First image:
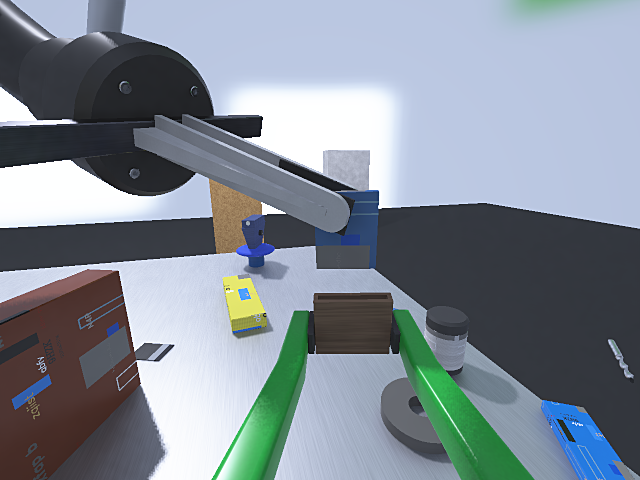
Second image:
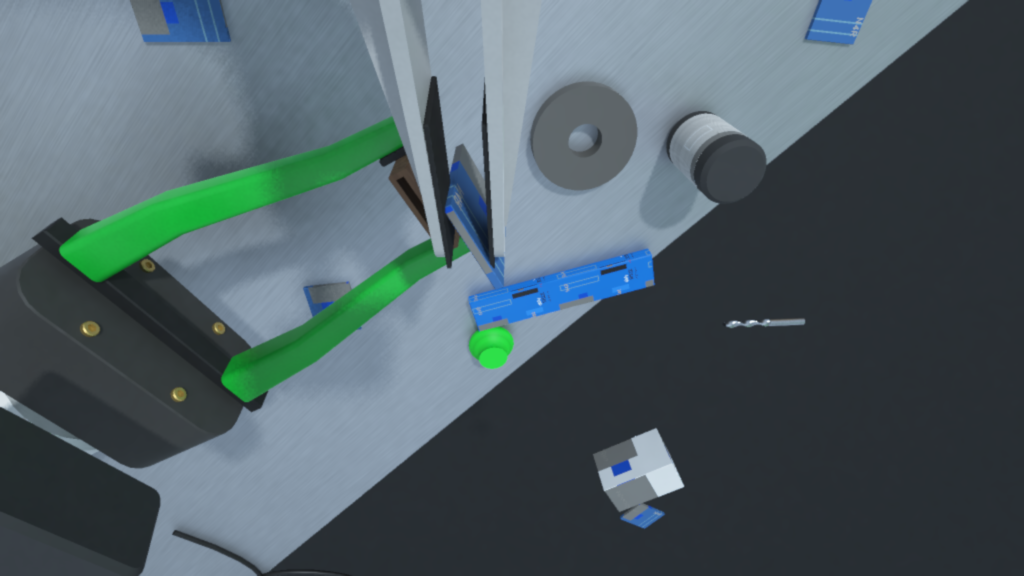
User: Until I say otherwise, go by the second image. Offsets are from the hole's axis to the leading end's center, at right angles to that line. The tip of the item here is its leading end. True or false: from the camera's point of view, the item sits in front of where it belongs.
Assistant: True
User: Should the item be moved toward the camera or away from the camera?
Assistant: away from the camera
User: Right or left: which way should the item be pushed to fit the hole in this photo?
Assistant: It should be pushed to the left.
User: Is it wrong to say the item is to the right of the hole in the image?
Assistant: No
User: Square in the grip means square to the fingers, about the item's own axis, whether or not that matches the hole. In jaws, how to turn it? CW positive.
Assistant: +26°
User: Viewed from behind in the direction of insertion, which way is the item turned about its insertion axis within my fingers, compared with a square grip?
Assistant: Anticlockwise
